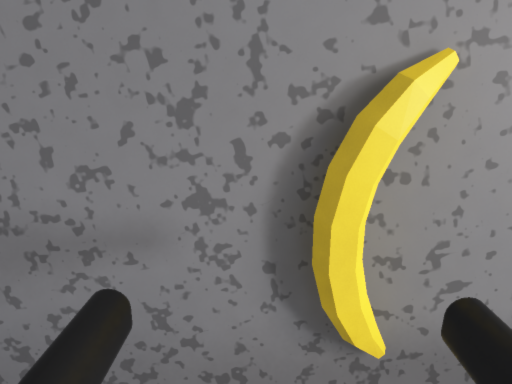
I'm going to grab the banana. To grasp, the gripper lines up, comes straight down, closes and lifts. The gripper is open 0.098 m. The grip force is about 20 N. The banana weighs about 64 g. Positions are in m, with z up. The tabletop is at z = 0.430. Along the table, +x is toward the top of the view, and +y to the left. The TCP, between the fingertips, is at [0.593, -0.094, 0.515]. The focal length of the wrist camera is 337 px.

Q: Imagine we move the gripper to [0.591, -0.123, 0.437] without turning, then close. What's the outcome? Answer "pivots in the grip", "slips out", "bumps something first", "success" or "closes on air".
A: success
